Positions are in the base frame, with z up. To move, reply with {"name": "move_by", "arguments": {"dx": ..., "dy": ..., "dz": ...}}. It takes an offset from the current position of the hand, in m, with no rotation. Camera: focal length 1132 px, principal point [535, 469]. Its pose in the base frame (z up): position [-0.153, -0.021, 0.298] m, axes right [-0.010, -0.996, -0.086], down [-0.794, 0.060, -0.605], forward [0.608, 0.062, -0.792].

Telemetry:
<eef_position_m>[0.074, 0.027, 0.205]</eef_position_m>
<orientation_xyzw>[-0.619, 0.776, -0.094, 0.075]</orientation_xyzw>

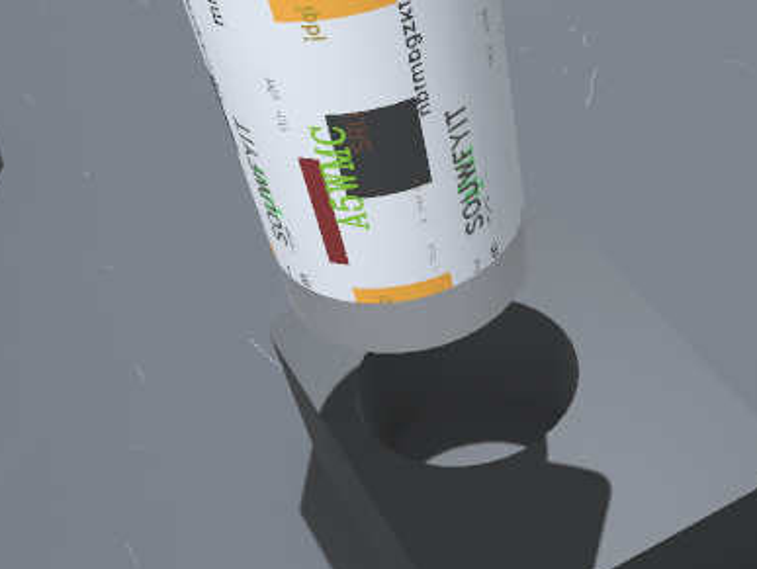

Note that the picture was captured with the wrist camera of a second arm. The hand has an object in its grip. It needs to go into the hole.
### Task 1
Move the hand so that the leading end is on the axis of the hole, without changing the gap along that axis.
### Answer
{"name": "move_by", "arguments": {"dx": -0.004, "dy": -0.010, "dz": 0.000}}
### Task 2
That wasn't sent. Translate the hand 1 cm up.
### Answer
{"name": "move_by", "arguments": {"dx": 0.000, "dy": 0.000, "dz": 0.010}}
